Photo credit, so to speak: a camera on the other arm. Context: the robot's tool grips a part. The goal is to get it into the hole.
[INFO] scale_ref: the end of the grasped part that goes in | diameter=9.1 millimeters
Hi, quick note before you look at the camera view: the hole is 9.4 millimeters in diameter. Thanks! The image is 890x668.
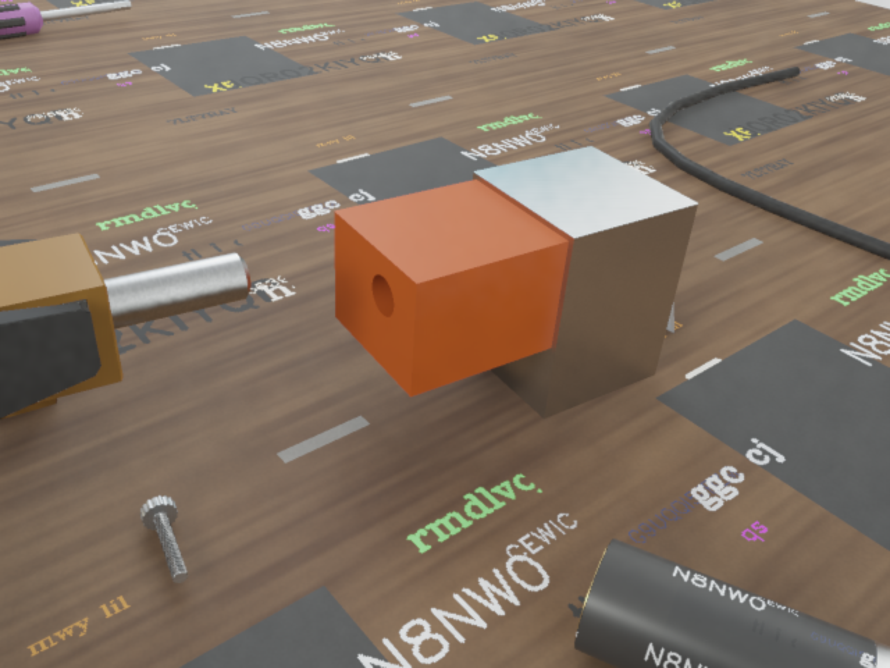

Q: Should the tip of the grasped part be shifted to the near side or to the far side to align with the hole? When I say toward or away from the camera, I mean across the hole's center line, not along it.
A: Far side
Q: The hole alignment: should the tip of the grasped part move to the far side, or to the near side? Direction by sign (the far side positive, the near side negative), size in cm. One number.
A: 0.27
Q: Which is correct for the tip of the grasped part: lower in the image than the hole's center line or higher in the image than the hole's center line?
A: Higher
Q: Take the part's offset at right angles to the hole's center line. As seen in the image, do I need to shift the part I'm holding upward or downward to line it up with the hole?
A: downward
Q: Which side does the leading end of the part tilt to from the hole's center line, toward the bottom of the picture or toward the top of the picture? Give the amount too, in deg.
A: Down, 2°
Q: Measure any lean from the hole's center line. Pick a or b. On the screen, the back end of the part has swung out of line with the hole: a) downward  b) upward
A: b
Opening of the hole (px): (382, 295)
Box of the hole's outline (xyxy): [372, 274, 393, 316]
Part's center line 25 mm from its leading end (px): (111, 304)
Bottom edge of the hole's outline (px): (388, 317)
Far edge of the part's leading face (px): (240, 276)
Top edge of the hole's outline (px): (377, 274)
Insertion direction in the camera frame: [0.84, -0.27, 0.47]
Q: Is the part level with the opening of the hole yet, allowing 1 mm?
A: No
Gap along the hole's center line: 2.87 cm
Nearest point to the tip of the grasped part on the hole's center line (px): (256, 331)
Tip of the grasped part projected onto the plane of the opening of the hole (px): (374, 242)
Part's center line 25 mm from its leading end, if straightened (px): (113, 307)
